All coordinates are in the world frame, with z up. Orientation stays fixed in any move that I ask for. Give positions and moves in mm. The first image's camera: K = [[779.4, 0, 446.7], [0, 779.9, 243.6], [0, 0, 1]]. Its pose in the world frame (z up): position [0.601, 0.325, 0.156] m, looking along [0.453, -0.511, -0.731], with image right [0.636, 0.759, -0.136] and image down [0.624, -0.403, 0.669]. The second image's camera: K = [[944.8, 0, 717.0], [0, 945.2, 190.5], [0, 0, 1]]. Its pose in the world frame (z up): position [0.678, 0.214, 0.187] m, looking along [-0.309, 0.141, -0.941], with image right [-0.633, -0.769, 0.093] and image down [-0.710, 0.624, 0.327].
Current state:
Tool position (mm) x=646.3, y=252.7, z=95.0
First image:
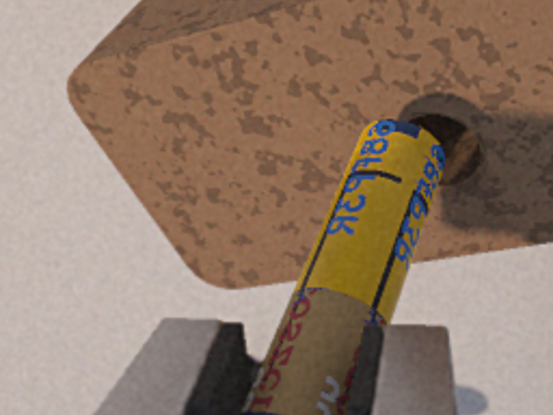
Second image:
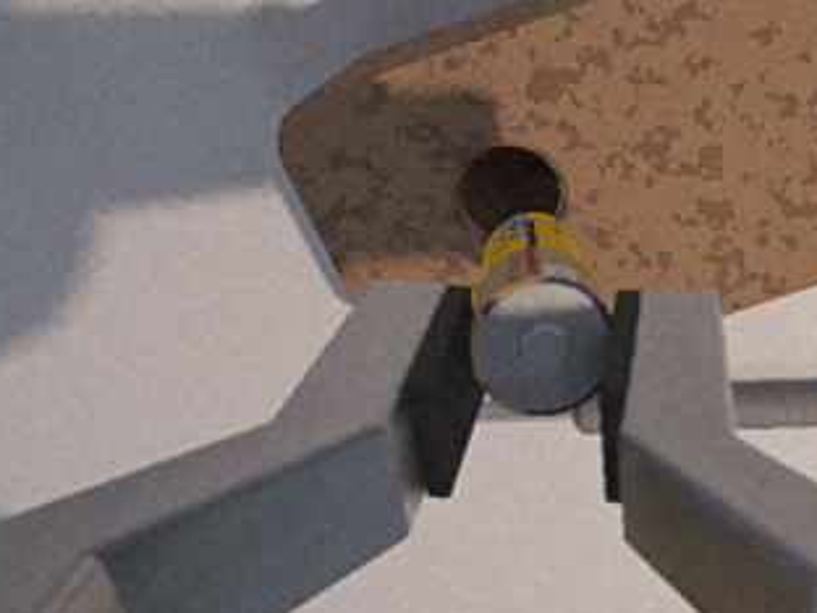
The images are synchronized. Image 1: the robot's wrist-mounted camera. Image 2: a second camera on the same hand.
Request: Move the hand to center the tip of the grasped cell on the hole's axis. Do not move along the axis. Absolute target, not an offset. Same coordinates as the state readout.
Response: x=654.4, y=251.1, z=95.0
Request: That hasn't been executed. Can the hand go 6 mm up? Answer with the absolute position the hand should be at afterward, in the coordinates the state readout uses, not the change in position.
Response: x=646.3, y=252.7, z=101.0
